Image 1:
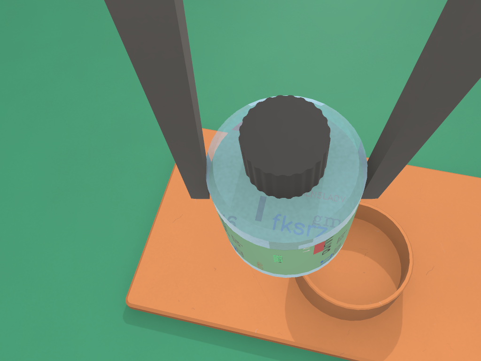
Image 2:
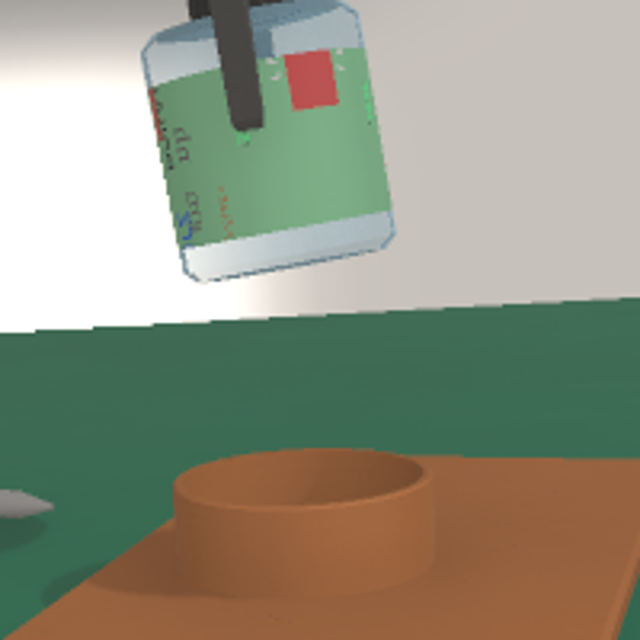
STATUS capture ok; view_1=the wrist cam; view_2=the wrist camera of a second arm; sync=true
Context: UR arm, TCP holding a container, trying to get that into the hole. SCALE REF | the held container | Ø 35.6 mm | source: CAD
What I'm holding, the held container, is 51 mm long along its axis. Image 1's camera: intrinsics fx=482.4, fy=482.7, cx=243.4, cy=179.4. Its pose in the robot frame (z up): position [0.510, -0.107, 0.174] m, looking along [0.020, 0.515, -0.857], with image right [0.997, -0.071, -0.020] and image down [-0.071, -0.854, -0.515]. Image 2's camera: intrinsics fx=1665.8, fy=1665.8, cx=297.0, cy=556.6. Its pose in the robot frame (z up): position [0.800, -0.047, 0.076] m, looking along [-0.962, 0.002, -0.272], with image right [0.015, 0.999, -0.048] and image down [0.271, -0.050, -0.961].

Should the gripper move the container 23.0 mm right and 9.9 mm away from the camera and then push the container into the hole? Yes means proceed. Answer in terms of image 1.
No. Swing the container's back end 8.8° away from the camera, pivoting on its bottom. Then make that move, and push it straight in.
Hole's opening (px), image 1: x=354, y=251
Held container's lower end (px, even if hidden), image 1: x=286, y=217
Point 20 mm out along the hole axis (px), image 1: x=365, y=226
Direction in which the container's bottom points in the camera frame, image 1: [0.09, 0.39, 0.92]
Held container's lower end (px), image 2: x=291, y=265
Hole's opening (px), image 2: x=302, y=475
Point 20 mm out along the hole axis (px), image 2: x=296, y=346
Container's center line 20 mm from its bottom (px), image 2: x=269, y=142
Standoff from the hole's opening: 29.5 mm
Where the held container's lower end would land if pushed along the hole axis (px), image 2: x=300, y=442
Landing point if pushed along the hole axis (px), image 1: x=281, y=256
